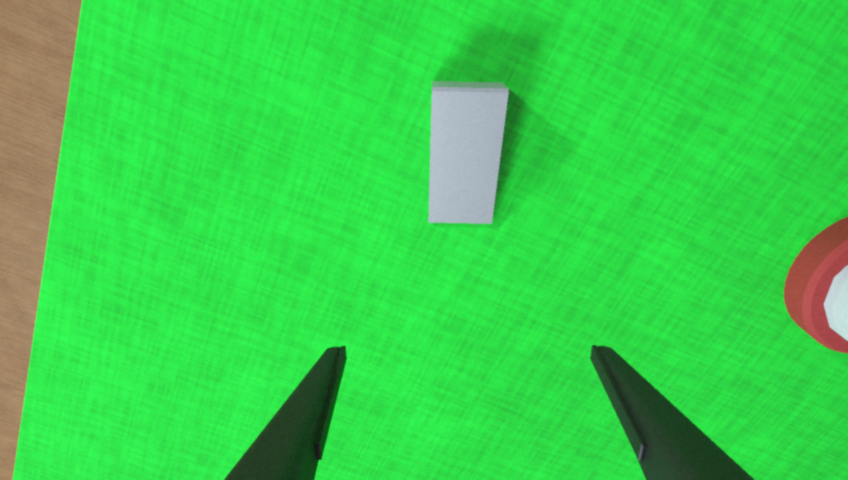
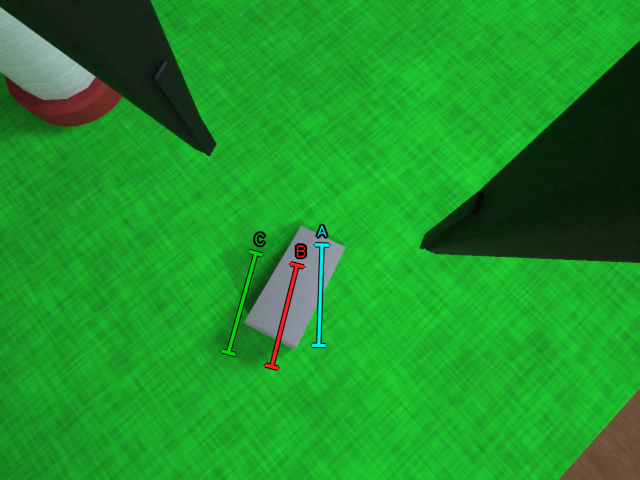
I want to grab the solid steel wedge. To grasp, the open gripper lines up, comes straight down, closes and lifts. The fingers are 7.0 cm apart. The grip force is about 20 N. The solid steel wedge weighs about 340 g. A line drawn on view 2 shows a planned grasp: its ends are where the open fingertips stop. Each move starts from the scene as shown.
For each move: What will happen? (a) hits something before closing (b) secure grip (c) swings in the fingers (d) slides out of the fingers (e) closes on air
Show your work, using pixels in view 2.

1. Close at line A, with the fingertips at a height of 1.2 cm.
Open fingertips: (318, 345) and (322, 245)
Way in: clear.
The fingers overlap it by 0.5 cm from their tips.
They meet a corner or a slope.
That's too steep for friction to hold.
Answer: d

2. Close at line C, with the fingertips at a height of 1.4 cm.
Open fingertips: (228, 352) and (255, 253)
Way in: clear.
Between the pads: nothing. They close 0.5 cm to the side of it.
Answer: e
